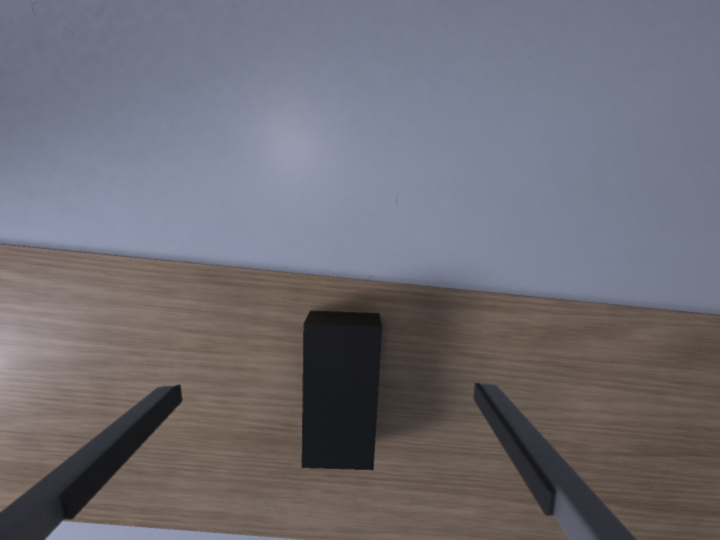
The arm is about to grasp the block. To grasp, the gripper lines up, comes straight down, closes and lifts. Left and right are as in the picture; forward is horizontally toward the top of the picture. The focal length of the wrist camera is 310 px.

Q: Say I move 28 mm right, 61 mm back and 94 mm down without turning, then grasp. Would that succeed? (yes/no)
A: no

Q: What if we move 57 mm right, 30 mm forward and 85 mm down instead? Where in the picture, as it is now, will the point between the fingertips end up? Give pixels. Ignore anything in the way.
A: [438, 261]

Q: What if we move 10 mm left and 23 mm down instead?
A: [309, 359]

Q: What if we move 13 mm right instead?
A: [367, 391]

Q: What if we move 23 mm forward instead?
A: [327, 325]
